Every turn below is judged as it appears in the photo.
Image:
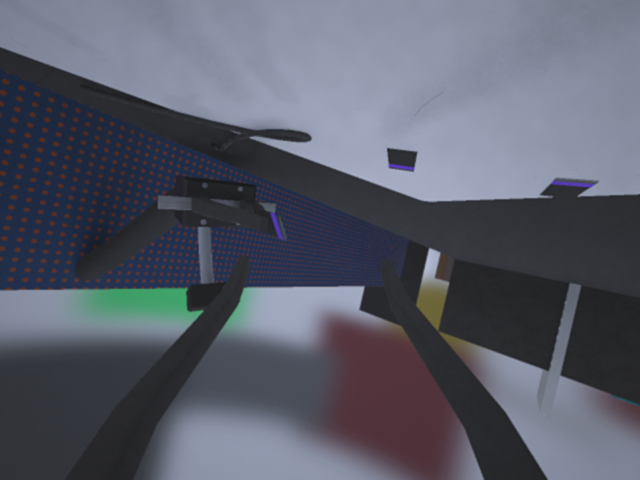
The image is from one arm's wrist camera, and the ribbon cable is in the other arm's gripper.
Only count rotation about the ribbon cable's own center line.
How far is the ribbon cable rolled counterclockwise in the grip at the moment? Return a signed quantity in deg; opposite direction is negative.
25
